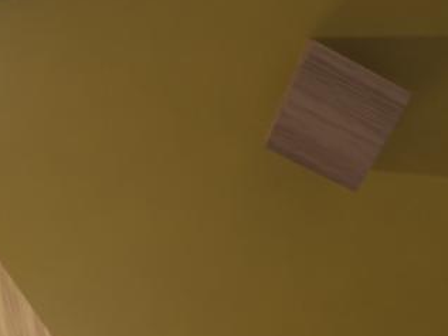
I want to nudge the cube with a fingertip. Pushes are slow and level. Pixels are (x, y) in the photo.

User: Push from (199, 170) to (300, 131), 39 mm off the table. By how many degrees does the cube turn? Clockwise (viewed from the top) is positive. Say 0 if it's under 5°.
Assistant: 0
